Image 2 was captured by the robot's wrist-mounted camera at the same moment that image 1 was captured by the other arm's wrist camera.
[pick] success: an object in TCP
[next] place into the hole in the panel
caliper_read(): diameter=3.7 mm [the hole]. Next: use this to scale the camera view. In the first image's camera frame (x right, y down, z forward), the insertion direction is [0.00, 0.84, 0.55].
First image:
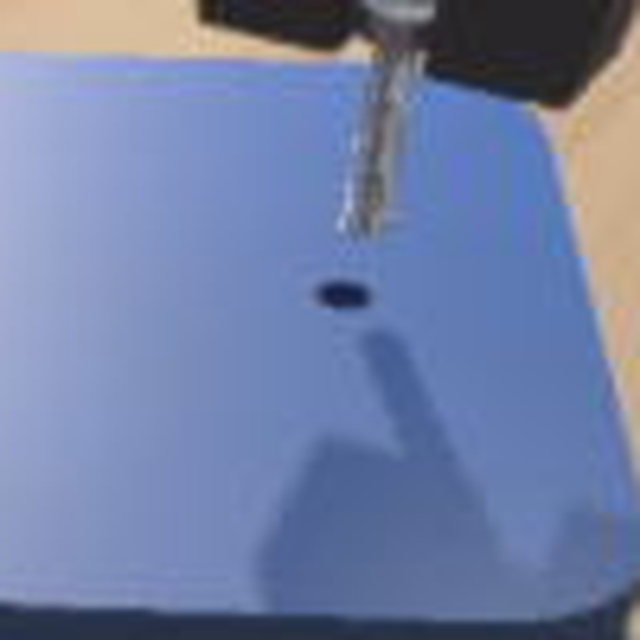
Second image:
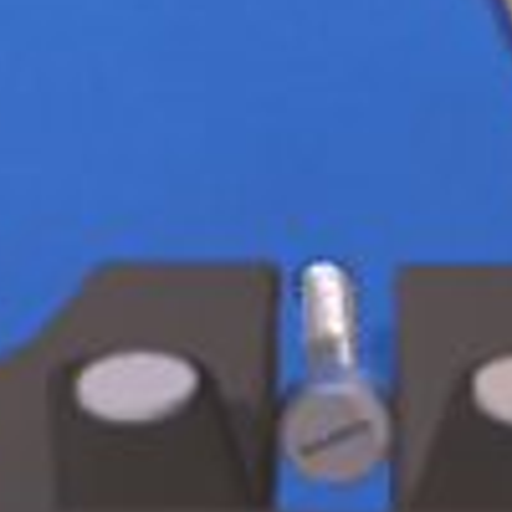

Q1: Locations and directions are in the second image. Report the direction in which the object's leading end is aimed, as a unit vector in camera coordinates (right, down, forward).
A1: [-0.05, -0.30, 0.95]
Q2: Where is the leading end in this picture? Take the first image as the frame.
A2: [364, 227]
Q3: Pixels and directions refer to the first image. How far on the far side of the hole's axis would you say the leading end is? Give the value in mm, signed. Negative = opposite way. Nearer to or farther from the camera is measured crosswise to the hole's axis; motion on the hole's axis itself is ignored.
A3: 2.2
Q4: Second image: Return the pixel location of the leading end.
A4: [325, 286]
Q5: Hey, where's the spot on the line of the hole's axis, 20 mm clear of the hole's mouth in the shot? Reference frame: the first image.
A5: [375, 21]
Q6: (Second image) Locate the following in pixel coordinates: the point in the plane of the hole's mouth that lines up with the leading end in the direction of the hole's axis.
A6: [326, 251]
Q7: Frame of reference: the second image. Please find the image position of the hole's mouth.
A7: [325, 286]
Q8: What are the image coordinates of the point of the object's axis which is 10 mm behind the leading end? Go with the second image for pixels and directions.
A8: [331, 374]
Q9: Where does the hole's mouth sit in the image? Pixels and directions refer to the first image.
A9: [343, 295]
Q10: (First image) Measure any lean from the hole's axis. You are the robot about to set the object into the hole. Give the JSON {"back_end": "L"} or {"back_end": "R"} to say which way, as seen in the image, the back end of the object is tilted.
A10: {"back_end": "R"}
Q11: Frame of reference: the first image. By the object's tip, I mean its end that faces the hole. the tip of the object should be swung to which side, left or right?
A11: right
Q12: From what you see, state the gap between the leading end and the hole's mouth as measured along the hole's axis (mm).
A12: 4.0
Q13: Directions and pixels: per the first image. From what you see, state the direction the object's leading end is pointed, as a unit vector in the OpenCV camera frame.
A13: [-0.06, 0.85, 0.52]
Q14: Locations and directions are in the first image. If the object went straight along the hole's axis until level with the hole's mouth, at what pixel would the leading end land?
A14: [357, 279]
